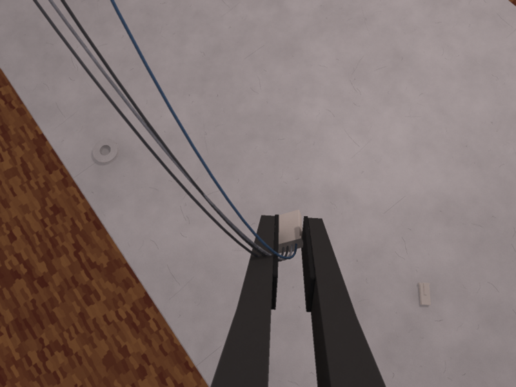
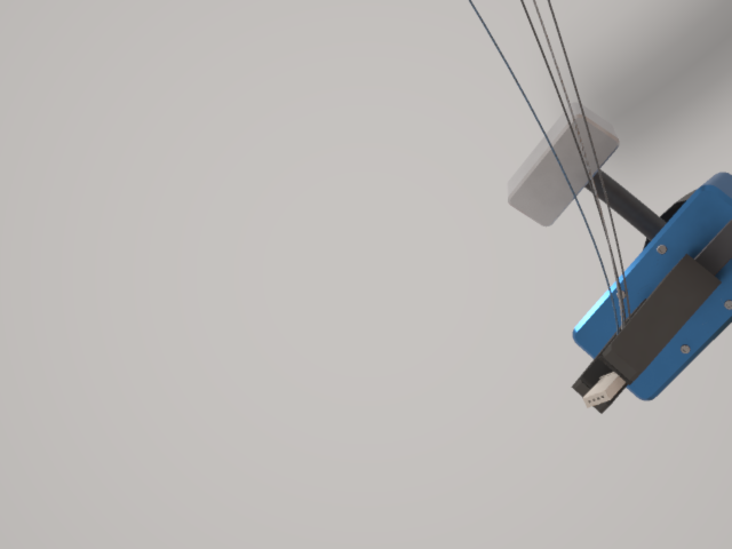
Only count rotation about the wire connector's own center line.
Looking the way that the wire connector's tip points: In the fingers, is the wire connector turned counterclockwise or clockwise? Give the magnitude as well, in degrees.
Counterclockwise, 23.0°

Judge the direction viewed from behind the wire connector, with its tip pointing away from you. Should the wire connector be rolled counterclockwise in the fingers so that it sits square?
No

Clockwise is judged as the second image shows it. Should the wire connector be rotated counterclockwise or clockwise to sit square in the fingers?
Counterclockwise

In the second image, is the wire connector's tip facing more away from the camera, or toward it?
Toward
